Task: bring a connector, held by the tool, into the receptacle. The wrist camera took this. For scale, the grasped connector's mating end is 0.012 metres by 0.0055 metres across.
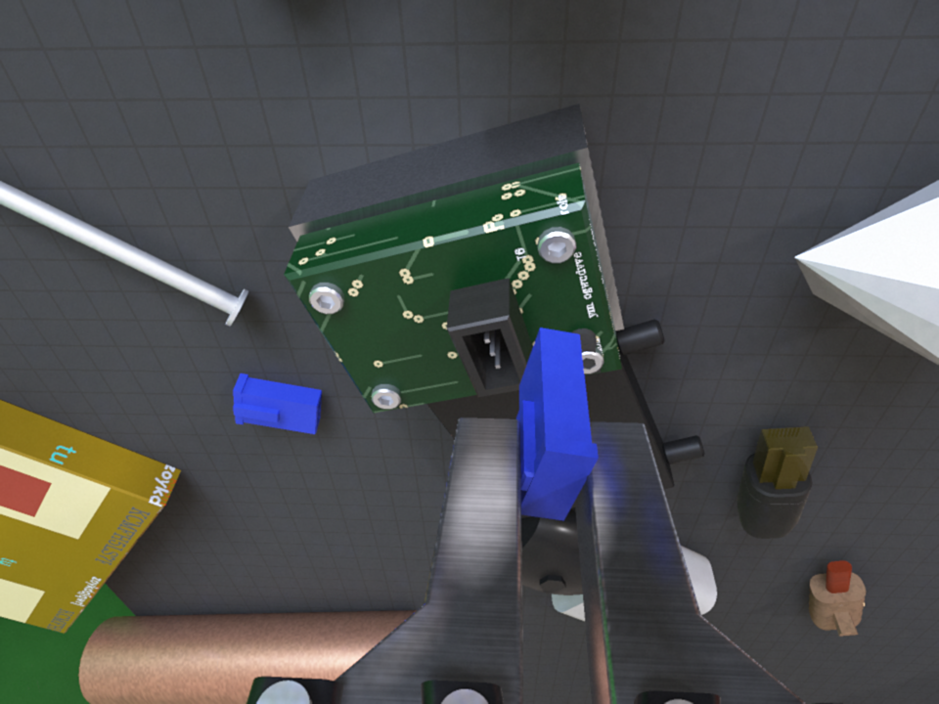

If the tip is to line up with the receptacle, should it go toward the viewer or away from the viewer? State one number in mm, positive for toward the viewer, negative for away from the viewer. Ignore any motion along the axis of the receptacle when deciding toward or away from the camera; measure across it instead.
-7.5
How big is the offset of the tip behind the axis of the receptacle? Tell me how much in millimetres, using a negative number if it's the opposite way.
-7.5
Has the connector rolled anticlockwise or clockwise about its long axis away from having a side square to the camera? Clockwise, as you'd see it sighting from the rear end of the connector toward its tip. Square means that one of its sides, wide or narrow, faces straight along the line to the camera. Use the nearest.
Clockwise
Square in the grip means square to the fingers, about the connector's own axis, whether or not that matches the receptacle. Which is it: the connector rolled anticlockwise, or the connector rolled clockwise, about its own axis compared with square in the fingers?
Clockwise
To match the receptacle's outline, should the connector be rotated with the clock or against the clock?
against
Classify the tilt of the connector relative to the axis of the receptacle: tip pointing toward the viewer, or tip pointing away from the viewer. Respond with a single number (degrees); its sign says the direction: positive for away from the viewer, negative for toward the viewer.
0
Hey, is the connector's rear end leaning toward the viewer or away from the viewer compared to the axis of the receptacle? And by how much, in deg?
0°
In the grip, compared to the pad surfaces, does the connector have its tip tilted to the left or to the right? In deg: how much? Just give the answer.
0°
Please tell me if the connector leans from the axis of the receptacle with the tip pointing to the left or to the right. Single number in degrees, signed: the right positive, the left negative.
0
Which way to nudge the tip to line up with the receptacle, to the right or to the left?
Left
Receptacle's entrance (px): (492, 360)
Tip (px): (547, 360)
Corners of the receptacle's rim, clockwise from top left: (461, 336), (500, 328), (521, 383), (485, 389)
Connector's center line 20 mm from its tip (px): (554, 479)
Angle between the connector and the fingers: 0°
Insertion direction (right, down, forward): [0.05, -0.70, 0.71]
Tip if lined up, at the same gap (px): (491, 395)
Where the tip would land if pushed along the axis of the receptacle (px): (545, 325)
